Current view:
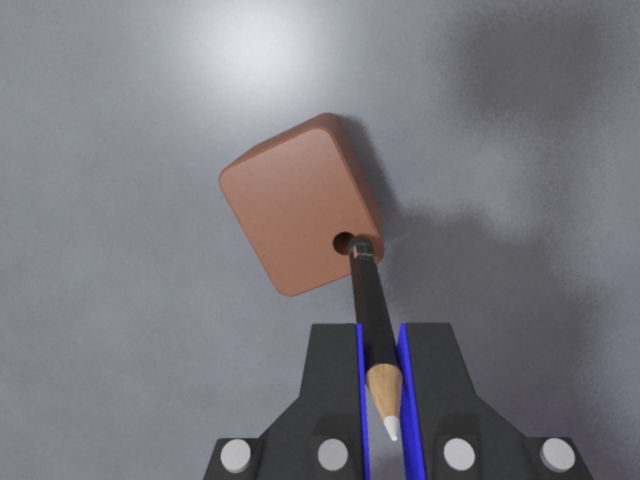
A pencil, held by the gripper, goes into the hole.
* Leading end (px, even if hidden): [360, 246]
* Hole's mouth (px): [345, 243]
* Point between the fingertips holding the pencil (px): [378, 344]
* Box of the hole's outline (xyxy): [332, 231, 358, 255]
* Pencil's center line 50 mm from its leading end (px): [373, 320]
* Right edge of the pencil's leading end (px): [369, 246]
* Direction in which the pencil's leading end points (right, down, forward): [0.02, -0.33, 0.94]
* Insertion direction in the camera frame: [0.09, -0.35, 0.93]
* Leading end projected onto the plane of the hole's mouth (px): [360, 244]
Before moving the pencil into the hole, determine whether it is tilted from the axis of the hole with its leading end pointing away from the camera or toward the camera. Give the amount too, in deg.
Away, 2°
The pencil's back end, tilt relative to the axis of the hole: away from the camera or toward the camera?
Toward
